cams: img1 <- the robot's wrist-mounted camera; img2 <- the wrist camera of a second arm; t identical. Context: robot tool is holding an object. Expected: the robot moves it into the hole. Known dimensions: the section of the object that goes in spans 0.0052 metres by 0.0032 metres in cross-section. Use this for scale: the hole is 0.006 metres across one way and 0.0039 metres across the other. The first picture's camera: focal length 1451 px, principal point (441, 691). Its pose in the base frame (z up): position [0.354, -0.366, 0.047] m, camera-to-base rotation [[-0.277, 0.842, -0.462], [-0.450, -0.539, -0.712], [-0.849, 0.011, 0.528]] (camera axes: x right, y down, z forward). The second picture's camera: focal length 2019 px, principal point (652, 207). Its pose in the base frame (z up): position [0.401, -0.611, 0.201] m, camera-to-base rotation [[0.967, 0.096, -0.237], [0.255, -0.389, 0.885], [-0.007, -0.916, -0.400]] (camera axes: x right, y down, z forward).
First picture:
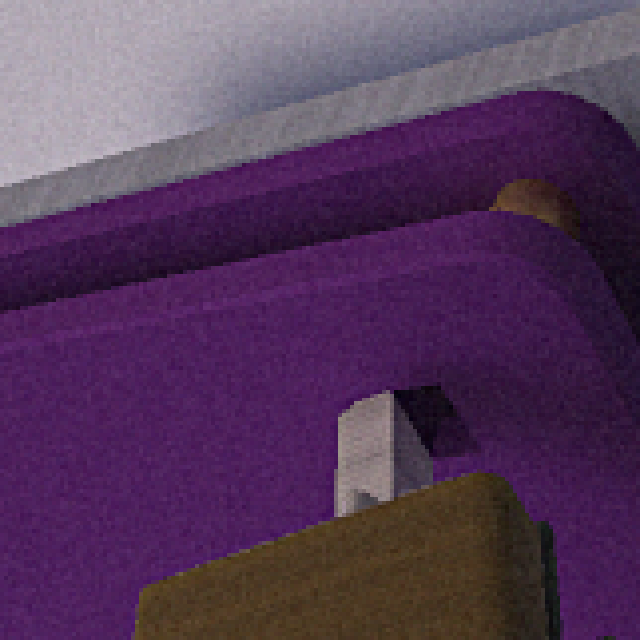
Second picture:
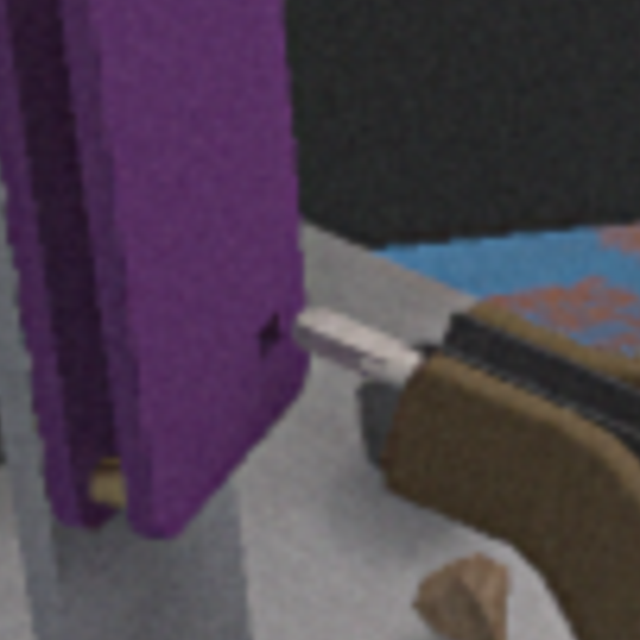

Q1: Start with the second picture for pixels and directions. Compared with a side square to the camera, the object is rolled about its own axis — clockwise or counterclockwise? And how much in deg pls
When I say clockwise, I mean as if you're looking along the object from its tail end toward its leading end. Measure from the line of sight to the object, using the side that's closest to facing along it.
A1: Unclear from this view: somewhere between 12.0° clockwise and 55.0° counterclockwise. A closer look or another angle would help.
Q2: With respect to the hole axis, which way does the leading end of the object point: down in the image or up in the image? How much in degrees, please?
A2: 16.9° up
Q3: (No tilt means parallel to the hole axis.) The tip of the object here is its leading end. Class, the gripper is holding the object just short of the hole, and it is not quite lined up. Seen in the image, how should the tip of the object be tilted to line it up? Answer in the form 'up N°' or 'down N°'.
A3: down 16.9°
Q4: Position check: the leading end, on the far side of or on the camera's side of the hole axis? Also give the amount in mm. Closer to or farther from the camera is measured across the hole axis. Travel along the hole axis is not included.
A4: 2.7 mm to the far side
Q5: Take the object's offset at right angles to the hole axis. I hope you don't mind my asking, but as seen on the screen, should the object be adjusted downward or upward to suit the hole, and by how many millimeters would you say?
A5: Downward, 2.1 mm
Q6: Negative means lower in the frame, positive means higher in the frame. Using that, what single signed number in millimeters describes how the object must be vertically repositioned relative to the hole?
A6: -2.1 mm
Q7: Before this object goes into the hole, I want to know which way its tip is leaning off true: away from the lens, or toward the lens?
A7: Toward the lens
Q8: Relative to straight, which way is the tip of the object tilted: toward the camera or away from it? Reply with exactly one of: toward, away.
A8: toward
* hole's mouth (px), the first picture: (433, 423)
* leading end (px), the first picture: (386, 417)
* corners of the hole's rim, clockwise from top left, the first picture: (380, 392), (438, 383), (484, 453), (427, 460)
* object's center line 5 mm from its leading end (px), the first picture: (386, 480)
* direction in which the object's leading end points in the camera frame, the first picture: [-0.02, -0.80, 0.61]
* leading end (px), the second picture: (299, 322)
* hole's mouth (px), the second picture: (269, 335)
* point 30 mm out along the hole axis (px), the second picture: (510, 364)
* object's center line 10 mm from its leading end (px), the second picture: (374, 355)
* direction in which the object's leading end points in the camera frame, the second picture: [-0.91, -0.39, 0.10]
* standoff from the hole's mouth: 2.4 mm
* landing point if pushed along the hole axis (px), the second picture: (280, 320)
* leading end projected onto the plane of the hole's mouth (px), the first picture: (399, 385)
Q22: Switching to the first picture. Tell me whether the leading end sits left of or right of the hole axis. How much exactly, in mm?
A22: 2.6 mm left
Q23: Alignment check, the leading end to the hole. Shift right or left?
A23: right
